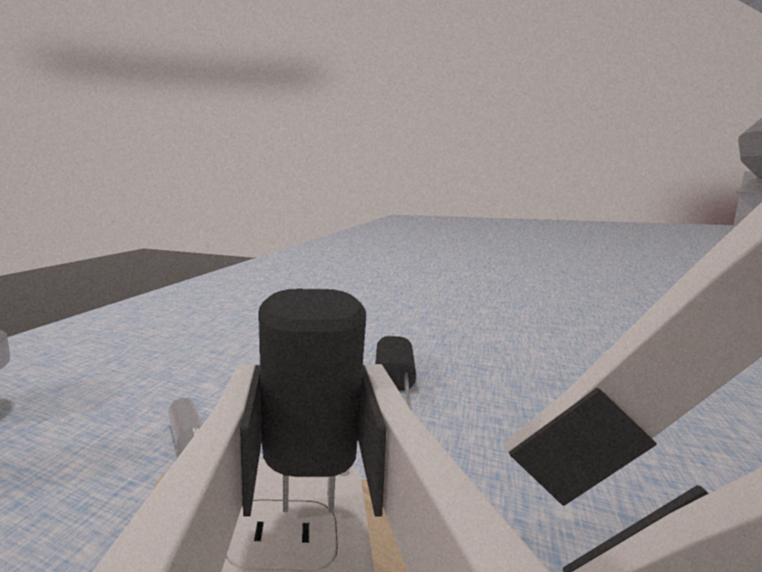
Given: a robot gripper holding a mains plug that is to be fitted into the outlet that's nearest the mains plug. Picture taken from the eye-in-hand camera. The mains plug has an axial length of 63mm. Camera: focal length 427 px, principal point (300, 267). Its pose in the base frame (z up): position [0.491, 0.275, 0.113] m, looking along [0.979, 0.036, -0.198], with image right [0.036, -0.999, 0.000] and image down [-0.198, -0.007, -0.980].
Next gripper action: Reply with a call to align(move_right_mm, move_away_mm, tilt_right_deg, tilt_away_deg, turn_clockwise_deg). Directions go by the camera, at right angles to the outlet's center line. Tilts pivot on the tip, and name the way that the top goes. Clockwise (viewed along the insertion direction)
align(-7.2, -6.7, 0, 9, 2)
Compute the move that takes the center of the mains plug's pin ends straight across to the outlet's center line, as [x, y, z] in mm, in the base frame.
[-7.0, 6.9, 0.0]
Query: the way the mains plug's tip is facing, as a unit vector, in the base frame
[0.16, 0.02, -0.99]
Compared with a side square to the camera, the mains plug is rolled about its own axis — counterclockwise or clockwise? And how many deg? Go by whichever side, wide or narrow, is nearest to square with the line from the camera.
2° counterclockwise
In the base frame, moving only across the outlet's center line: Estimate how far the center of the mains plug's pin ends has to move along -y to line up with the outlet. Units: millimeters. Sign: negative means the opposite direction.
-6.9
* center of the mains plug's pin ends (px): (308, 503)
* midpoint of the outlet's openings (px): (282, 531)
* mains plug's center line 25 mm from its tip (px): (309, 433)
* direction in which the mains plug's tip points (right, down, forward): [-0.01, 0.94, 0.35]
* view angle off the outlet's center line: 47°
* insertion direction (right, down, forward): [0.00, 0.98, 0.20]
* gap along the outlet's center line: 3.1 mm
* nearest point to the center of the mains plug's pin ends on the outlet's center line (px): (282, 522)
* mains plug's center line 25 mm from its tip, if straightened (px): (308, 424)
